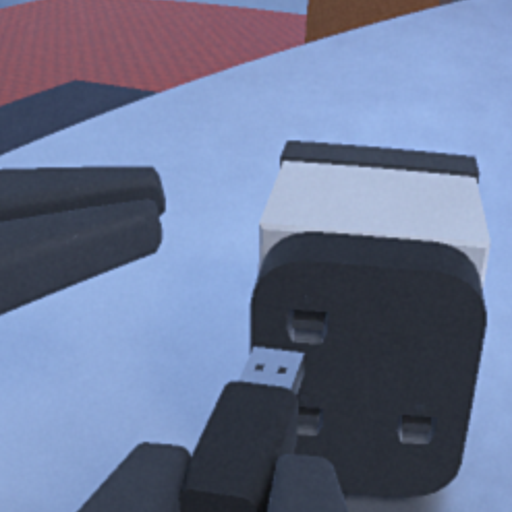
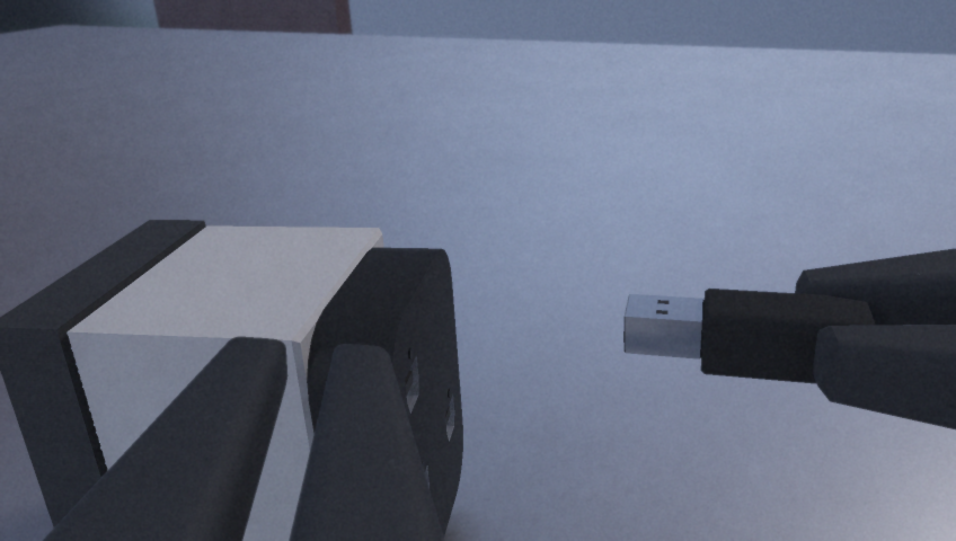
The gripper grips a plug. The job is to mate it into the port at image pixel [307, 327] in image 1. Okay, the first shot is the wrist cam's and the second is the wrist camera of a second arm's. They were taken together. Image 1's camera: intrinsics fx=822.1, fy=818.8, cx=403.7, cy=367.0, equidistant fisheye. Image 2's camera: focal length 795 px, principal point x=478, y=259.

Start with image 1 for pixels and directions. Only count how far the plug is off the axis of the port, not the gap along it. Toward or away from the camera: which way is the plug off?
Toward the camera

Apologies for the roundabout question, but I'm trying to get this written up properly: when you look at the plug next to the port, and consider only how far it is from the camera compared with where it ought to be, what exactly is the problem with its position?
It's too close to the camera

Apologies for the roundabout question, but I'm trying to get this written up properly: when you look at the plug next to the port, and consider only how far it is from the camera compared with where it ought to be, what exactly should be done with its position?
Move it farther from the camera

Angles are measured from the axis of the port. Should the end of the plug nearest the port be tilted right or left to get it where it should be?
left

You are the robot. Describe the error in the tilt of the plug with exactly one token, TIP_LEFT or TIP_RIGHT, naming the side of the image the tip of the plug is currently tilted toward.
TIP_RIGHT

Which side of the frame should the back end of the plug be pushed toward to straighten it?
Right

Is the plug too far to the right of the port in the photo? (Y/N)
N

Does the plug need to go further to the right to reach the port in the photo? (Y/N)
Y
